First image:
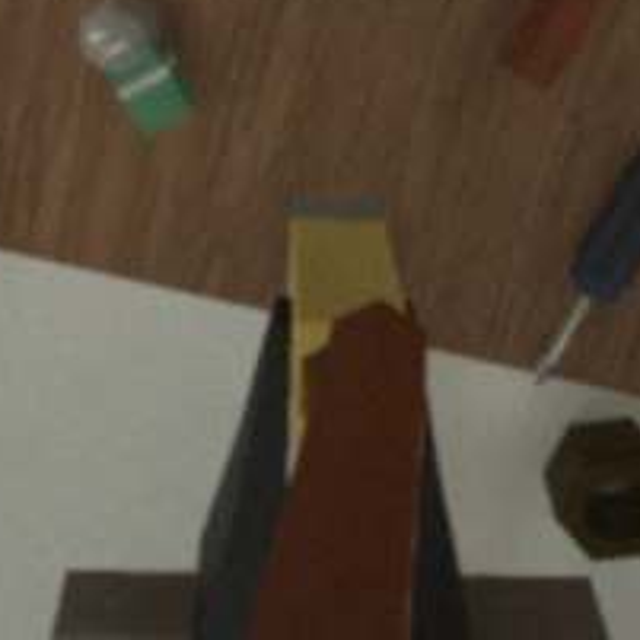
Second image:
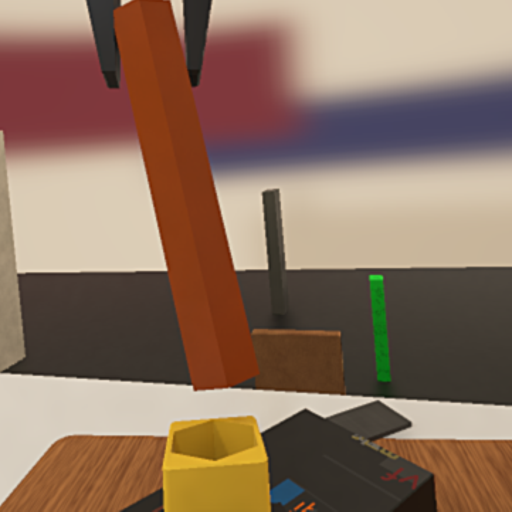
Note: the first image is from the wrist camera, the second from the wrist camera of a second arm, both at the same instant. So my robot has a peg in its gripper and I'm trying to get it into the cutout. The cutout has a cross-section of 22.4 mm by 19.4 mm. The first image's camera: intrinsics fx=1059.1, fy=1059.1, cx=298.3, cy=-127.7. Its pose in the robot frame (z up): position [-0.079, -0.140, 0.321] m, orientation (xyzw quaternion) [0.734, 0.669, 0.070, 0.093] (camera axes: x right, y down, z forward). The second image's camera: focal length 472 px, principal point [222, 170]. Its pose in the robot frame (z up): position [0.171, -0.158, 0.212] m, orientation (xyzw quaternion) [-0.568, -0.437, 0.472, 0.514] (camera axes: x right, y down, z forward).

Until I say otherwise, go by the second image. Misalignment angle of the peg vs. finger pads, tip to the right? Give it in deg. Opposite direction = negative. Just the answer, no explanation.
10

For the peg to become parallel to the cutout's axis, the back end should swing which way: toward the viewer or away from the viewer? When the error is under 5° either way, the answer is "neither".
neither

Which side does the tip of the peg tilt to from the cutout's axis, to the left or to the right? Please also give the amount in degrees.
right, 10°

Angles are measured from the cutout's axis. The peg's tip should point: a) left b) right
a

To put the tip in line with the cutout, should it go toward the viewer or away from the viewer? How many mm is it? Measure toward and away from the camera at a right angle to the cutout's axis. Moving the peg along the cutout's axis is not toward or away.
toward, 12.6 mm
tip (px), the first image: [379, 351]
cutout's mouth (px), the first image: [351, 387]
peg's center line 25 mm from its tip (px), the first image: [366, 430]
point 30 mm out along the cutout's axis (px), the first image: [364, 490]
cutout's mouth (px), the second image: [214, 438]
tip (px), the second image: [225, 377]
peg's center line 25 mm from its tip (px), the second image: [204, 282]
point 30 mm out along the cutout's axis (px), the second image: [207, 306]
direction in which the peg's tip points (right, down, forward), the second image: [0.23, 0.96, -0.14]
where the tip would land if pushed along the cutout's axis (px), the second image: [228, 416]
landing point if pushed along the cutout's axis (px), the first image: [374, 324]
